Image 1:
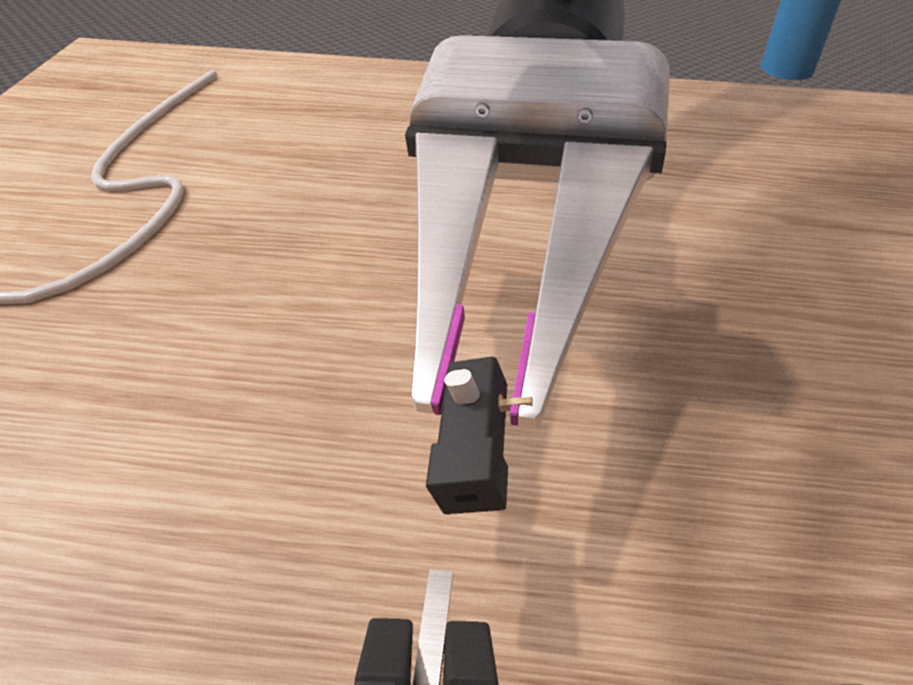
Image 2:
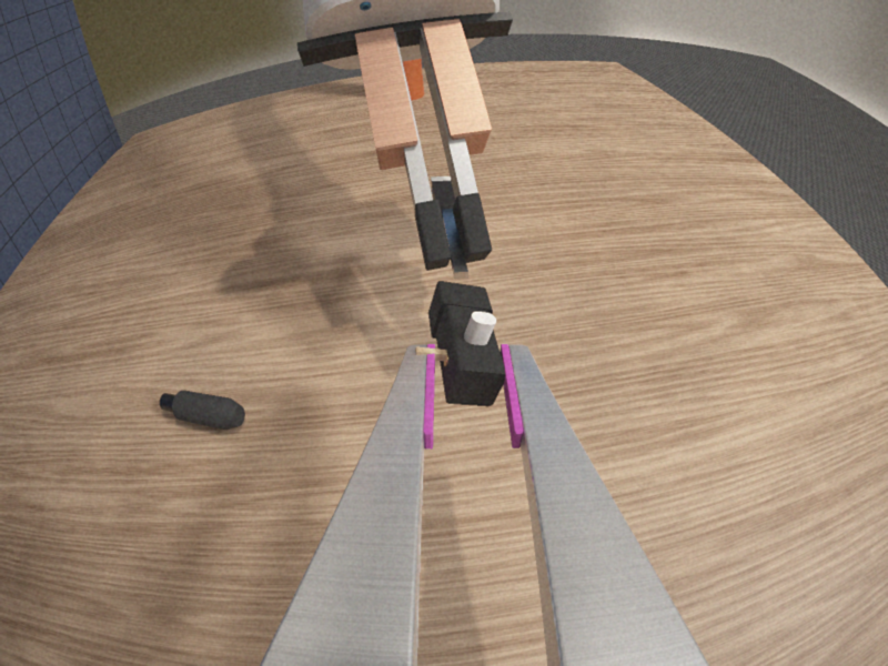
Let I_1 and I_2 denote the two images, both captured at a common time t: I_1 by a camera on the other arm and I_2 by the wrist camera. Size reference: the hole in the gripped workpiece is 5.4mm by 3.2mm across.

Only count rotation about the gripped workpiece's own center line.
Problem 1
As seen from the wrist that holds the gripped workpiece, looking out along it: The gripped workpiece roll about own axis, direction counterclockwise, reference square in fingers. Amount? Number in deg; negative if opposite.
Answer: -15
